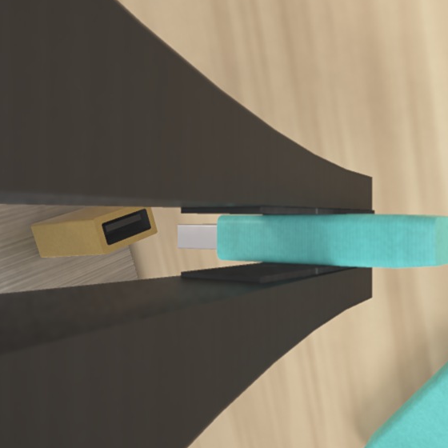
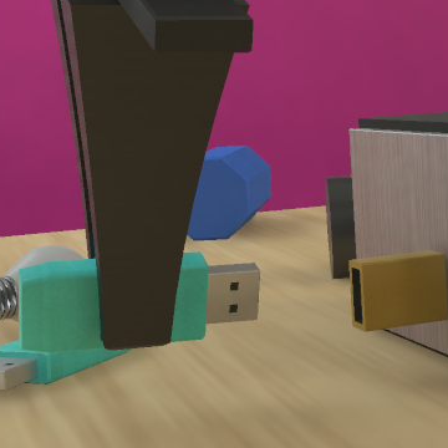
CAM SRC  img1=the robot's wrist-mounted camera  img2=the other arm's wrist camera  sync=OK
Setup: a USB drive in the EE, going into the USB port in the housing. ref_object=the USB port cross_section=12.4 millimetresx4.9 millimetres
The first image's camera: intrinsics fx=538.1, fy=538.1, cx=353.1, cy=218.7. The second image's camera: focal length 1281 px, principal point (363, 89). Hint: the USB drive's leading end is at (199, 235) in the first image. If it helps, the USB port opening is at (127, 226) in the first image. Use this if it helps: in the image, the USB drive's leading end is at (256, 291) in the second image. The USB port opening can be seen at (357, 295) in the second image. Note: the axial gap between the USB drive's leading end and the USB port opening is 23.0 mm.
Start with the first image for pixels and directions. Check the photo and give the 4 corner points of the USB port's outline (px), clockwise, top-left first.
(101, 223), (145, 207), (151, 228), (107, 246)
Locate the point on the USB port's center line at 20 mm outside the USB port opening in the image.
(197, 220)
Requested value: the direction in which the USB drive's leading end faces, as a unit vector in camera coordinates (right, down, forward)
[-0.88, 0.00, 0.47]
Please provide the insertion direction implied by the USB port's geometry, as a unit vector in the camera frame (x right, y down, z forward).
[-0.89, 0.06, 0.45]
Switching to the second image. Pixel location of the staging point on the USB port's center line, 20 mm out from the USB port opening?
(273, 306)
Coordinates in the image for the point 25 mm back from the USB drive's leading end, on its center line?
(143, 299)
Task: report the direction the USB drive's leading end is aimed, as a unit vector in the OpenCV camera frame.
[0.94, -0.02, 0.33]
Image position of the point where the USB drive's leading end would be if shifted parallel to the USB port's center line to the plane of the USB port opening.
(352, 279)
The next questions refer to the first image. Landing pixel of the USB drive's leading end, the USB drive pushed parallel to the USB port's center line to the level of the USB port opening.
(117, 240)
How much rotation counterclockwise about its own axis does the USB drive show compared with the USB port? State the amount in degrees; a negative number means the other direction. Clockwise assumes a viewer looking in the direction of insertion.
-16
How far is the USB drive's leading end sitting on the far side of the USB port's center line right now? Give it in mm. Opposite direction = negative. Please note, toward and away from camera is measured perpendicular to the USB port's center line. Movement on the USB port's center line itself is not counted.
-2.8
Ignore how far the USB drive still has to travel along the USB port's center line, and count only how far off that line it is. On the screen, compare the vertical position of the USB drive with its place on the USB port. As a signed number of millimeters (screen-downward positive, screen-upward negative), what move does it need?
-3.0 mm
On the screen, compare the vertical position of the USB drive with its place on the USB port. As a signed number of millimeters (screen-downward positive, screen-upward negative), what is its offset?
+3.0 mm
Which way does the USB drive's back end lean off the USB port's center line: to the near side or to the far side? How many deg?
1° to the near side
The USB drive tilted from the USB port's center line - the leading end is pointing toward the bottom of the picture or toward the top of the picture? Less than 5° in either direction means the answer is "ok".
ok
